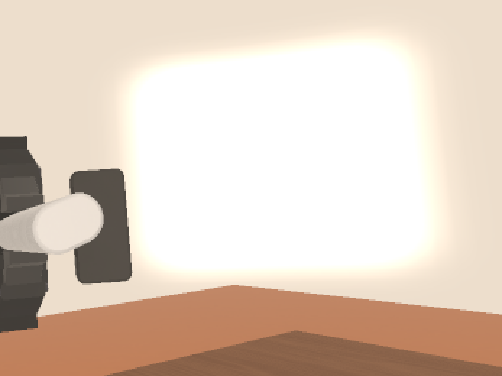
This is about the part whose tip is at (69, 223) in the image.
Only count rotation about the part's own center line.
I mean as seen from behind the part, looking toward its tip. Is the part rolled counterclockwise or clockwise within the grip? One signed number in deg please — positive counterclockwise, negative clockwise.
-21
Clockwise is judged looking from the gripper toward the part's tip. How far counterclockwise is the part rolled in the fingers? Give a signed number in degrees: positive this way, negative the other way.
-21
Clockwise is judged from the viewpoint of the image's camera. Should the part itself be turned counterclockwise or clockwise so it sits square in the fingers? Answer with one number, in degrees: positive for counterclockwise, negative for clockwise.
-21
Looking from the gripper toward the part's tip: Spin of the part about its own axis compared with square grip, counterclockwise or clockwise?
Clockwise
